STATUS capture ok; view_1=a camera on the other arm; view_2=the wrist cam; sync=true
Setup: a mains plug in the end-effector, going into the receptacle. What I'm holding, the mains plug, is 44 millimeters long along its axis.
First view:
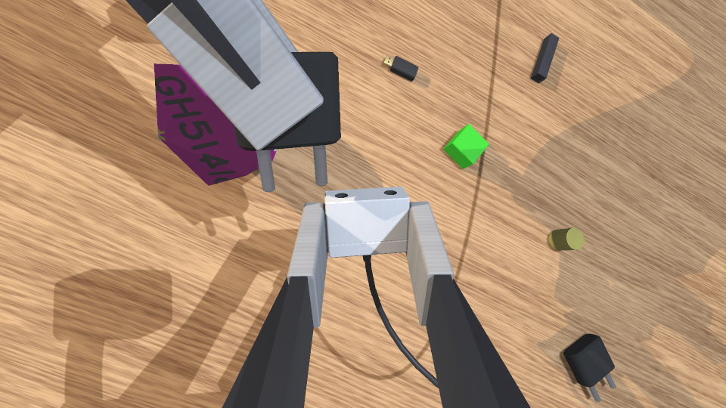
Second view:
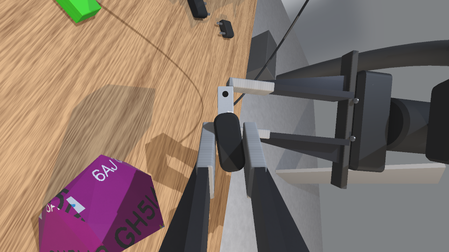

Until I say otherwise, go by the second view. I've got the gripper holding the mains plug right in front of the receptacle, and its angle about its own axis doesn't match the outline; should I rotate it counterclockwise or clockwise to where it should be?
Rotate it 8.8° clockwise.

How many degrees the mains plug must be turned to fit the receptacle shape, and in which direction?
8.8° clockwise

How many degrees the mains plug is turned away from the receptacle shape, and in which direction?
8.8° counterclockwise

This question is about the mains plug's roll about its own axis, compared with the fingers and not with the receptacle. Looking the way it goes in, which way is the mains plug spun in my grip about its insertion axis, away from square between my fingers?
Counterclockwise

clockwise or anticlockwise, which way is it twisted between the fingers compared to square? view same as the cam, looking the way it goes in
anticlockwise

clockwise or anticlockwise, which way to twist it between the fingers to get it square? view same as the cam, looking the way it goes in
clockwise

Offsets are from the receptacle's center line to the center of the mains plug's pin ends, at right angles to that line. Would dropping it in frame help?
No

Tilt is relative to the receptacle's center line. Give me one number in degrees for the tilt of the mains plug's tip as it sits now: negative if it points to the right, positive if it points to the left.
+3.5°

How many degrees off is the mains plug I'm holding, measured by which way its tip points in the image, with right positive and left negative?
-3.5°

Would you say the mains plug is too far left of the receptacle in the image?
No

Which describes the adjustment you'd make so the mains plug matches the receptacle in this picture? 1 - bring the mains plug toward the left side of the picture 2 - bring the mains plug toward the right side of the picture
1
